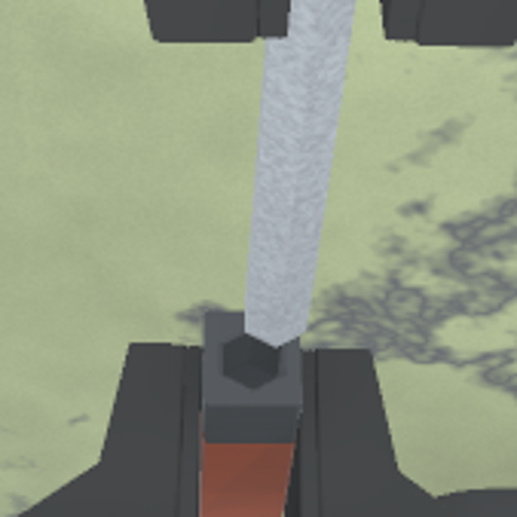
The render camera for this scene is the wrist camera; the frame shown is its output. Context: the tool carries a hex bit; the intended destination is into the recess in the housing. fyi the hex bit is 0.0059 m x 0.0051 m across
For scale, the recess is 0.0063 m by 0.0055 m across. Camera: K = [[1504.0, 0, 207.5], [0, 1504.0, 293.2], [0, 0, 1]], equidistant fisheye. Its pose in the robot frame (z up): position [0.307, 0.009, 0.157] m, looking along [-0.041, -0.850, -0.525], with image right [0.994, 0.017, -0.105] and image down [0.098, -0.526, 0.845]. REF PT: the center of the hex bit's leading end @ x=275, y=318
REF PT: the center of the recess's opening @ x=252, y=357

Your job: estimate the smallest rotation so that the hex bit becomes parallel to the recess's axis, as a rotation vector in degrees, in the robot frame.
[0, 0, 0]
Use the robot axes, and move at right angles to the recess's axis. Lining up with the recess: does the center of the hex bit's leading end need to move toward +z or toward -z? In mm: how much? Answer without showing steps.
3.0 mm -z
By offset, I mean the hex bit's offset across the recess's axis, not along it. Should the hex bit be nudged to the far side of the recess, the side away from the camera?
Yes
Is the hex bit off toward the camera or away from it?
toward
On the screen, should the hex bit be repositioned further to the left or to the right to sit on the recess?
It should be repositioned further to the left.
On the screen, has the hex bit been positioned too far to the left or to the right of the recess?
It has been positioned too far to the right.
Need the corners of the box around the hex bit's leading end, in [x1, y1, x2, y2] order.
[244, 290, 305, 347]
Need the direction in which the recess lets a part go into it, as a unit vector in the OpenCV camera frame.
[-0.02, 0.51, 0.86]
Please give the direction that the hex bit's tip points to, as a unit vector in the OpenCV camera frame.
[-0.02, 0.51, 0.86]
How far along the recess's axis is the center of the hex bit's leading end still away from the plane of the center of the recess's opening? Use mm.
12.7 mm
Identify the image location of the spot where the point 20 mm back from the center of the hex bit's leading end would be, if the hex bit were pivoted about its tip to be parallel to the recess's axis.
x=290, y=182
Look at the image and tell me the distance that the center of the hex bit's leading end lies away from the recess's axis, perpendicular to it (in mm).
3.4
